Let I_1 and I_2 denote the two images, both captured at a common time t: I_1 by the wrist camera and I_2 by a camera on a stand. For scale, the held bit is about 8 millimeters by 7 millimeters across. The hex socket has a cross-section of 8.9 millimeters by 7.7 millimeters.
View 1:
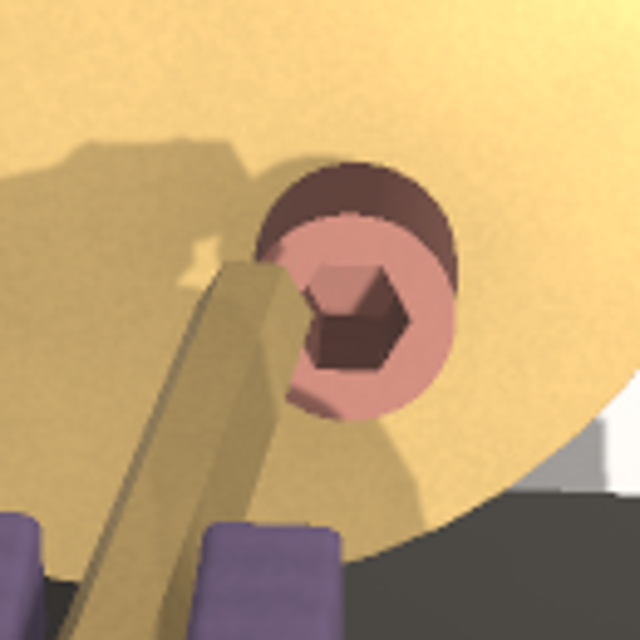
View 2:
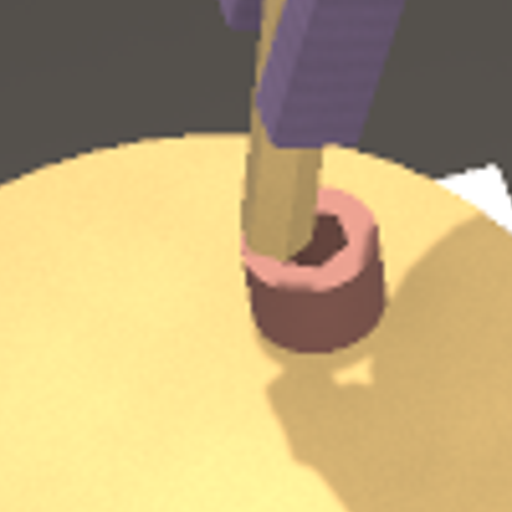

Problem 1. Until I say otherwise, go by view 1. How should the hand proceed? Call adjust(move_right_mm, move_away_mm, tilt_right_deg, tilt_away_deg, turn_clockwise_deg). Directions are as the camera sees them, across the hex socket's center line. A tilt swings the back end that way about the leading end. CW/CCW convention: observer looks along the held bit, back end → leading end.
adjust(6.5, 3.8, 6, -9, 1)
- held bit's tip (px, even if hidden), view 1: (256,305)
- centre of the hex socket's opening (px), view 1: (349,318)
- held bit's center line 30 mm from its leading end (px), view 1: (149,589)
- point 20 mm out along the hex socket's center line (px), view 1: (334,446)
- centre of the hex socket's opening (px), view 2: (309,238)
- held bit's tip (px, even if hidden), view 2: (275,234)
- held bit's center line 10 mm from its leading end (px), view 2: (282,178)
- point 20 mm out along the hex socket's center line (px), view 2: (291,116)
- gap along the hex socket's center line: 9.2 mm
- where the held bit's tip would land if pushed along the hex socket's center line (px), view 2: (283,289)
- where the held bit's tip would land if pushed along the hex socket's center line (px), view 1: (266,253)

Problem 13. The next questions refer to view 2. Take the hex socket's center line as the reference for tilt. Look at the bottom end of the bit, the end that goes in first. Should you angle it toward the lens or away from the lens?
toward

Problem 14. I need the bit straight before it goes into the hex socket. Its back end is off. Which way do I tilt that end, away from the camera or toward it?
Away from the camera.

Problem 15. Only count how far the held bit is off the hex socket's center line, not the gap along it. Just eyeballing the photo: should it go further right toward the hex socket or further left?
It should go further right.

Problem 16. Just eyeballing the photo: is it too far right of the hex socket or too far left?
It's too far left.

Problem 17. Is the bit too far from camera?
No

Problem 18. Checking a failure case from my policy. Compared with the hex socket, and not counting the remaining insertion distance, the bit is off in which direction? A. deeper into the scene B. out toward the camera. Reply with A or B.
B
